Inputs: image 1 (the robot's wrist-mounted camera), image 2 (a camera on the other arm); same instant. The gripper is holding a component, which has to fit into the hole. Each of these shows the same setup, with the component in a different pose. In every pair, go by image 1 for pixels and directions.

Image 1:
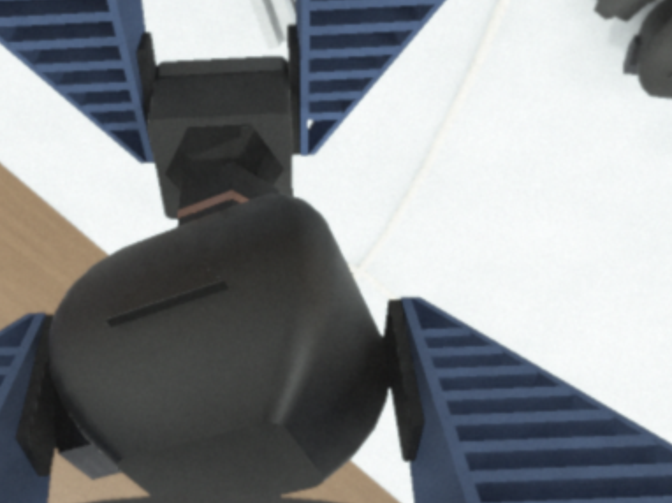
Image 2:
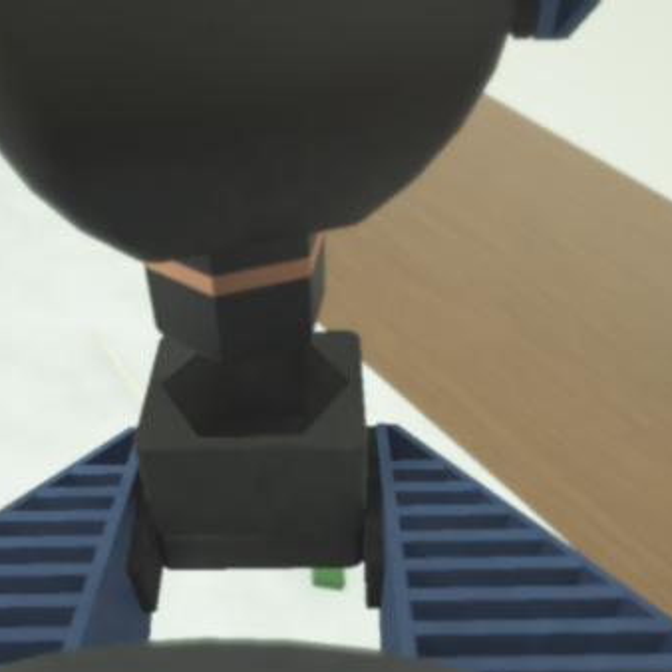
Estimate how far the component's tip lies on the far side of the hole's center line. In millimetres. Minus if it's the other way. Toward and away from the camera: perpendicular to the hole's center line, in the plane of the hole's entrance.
1.6

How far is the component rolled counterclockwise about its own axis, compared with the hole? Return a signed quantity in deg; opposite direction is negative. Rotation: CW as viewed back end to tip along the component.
21

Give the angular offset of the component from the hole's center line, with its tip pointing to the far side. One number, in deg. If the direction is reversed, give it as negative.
0

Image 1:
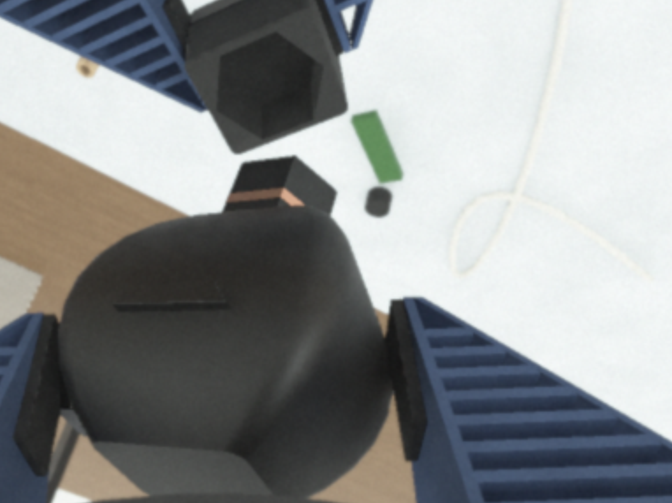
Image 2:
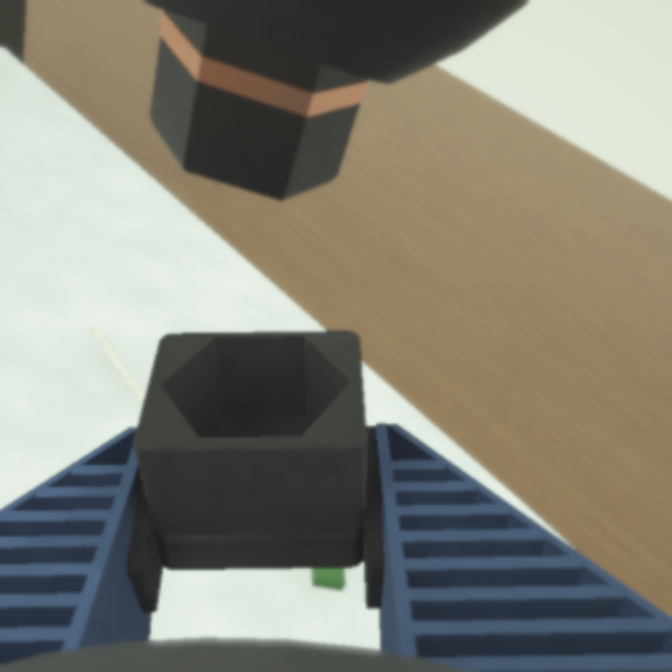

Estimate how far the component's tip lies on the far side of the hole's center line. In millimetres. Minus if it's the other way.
7.0

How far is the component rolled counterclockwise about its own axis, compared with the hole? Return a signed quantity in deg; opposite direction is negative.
-3

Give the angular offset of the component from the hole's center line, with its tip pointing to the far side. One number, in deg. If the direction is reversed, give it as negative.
-6

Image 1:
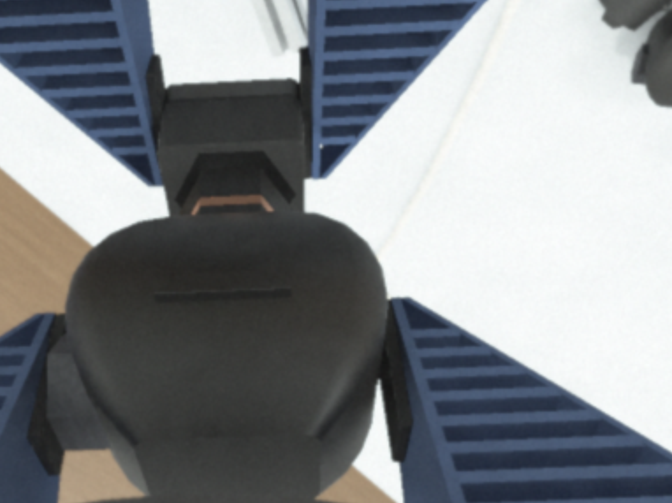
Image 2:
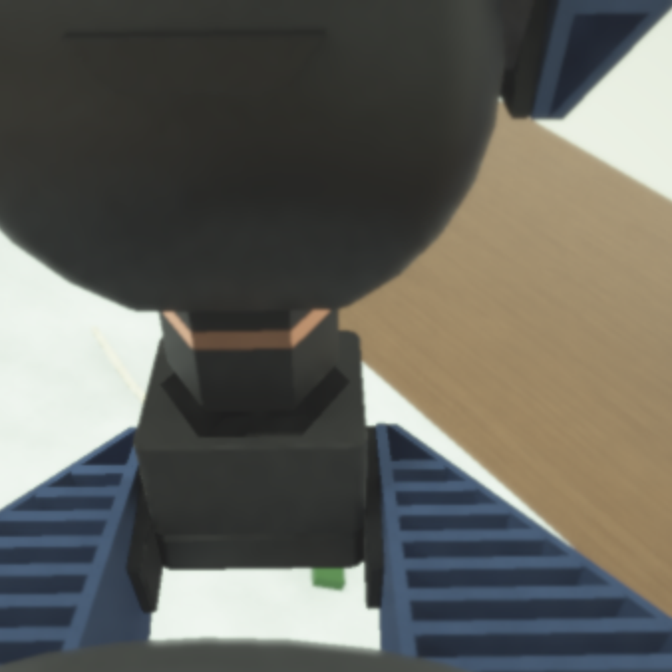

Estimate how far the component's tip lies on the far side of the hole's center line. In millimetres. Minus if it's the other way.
0.0

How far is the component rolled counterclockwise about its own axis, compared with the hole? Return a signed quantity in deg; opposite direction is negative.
0

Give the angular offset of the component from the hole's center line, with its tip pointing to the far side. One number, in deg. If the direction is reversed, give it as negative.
0
